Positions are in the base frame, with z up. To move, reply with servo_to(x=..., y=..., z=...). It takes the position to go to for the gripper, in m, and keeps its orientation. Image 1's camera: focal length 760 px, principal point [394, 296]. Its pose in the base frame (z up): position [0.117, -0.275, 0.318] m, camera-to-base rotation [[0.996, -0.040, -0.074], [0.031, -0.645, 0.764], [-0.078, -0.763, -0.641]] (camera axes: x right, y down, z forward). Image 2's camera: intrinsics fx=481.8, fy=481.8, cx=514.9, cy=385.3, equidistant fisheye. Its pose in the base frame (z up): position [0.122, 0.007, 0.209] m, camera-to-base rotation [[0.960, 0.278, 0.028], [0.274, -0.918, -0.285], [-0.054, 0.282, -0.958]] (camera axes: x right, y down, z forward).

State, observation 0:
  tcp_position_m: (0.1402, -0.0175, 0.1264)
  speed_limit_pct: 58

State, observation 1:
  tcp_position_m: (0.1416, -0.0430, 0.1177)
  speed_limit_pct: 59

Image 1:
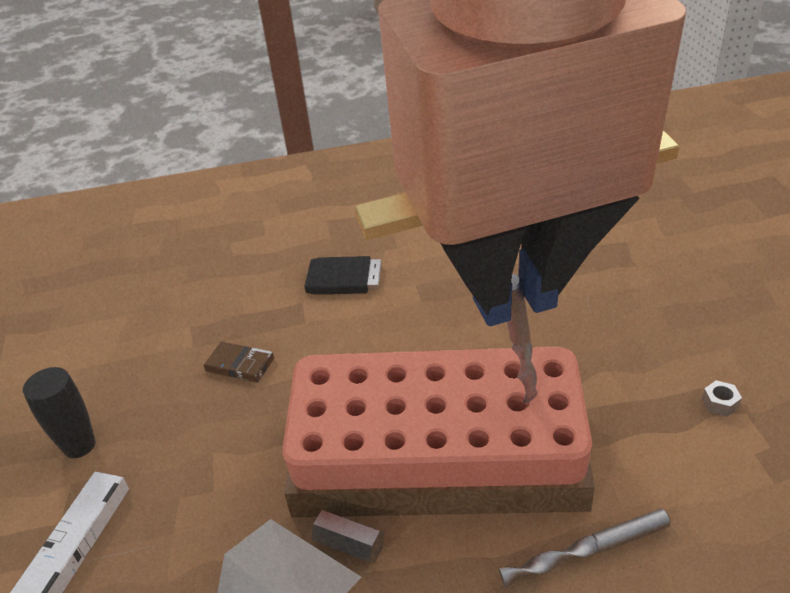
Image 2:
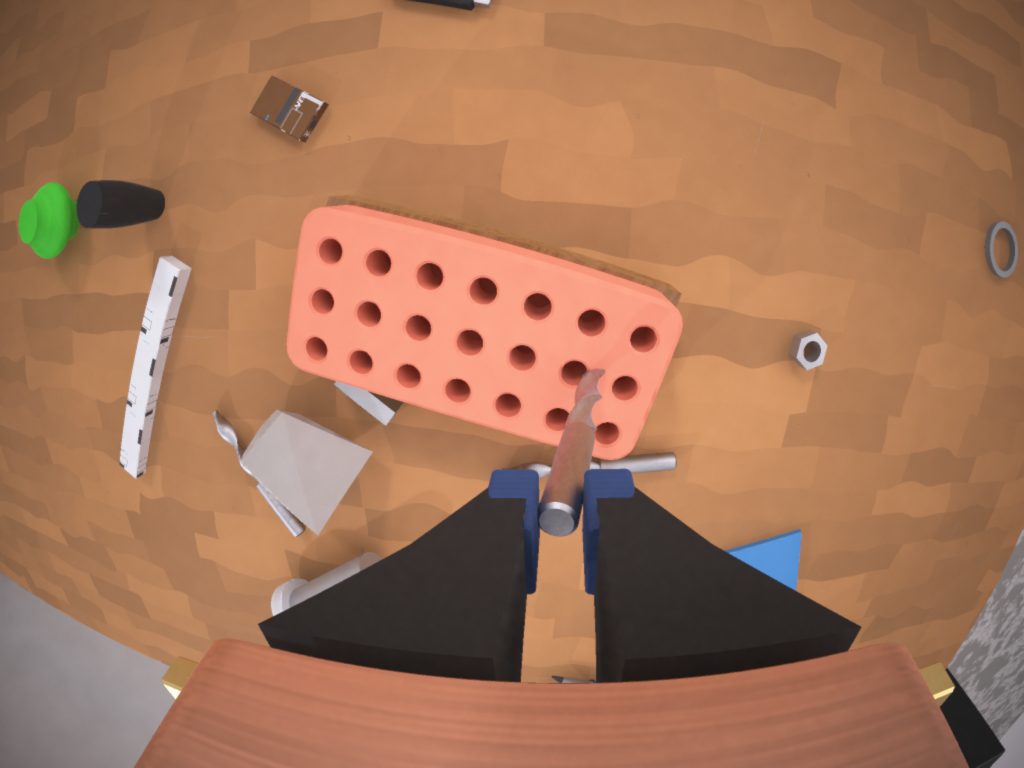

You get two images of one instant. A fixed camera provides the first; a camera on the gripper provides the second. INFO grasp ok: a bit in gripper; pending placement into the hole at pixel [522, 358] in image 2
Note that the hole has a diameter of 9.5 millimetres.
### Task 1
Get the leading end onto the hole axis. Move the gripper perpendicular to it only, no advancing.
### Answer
servo_to(x=0.1161, y=-0.0452, z=0.1175)

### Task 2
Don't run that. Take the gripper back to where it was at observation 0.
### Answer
servo_to(x=0.1402, y=-0.0175, z=0.1264)
